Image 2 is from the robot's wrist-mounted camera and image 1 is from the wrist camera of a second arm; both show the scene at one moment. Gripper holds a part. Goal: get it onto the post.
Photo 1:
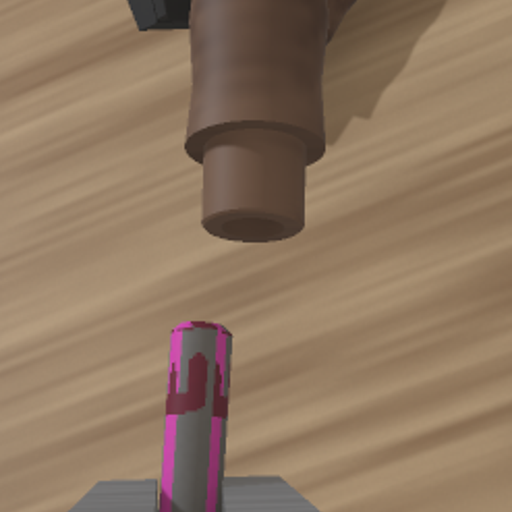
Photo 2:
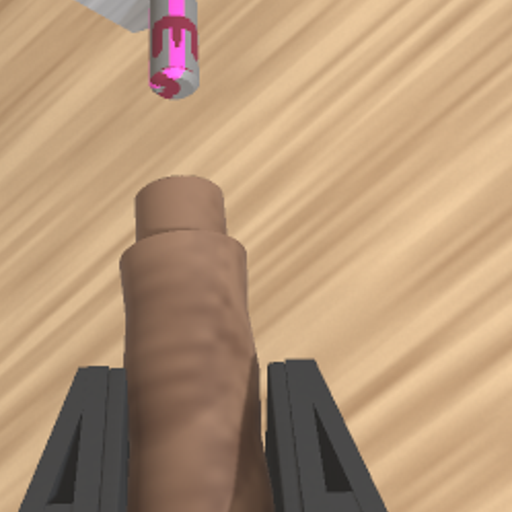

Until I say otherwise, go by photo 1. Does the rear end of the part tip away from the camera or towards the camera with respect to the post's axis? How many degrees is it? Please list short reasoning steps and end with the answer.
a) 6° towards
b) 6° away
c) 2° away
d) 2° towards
Leading end at [252, 228]
20 mm back along its center line: [257, 45]
If it were straight, that would be at [264, 42]
The difference has a component of 2.9 px away from the camera
At about 4.21 px/mm, that's 2.9 / 4.21 = 0.7 mm
Its rear end leans asin(0.7 / 20) = 2° that way, so its leading end points towards the camera
Answer: c

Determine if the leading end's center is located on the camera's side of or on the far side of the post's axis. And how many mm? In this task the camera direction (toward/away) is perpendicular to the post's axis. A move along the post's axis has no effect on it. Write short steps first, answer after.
Photo 1: leading end at [252, 228], post at [202, 326]
Photo 2: leading end at [179, 197], post at [174, 88]
Let g be the gap along the axis, d the offset away from photo 1's camera, and s the offset to the right in photo 1
s ≈ 4.5 mm
In photo 1 it looks 10.5 mm out along the axis: 0.98 g - 0.19 d = 10.5
In photo 2 it looks 0.4 mm across the axis (right is positive): 0.73 d - 0.69 s = 0.4
Solving: g = 11.6 mm, d = 4.8 mm
Answer: Far side, 4.8 mm
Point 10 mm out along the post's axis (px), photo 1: [208, 227]
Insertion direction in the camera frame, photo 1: [-0.06, 1.00, -0.06]
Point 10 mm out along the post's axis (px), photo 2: [175, 157]
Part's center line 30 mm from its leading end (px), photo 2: [196, 447]
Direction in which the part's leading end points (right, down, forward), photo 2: [-0.09, -0.80, 0.59]
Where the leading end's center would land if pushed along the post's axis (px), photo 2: [177, 119]
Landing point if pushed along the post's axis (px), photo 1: [246, 337]

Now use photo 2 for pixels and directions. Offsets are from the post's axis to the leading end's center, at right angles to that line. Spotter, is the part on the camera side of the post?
No
